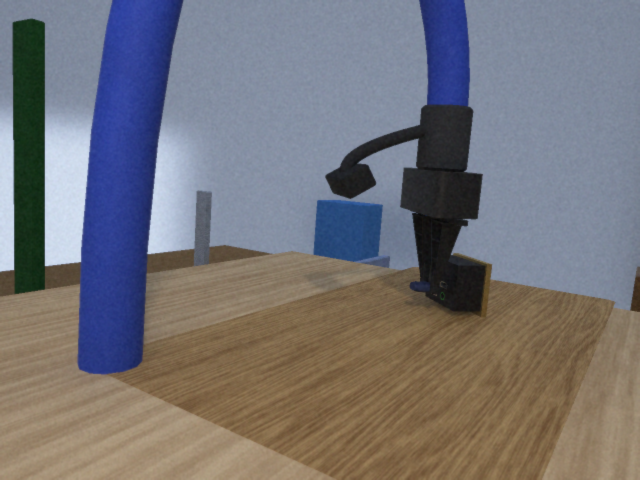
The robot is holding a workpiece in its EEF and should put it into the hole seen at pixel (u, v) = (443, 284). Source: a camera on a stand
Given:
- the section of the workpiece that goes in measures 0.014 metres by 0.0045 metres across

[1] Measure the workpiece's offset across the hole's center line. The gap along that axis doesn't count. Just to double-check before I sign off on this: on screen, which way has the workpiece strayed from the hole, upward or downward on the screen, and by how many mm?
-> Downward, 3 mm
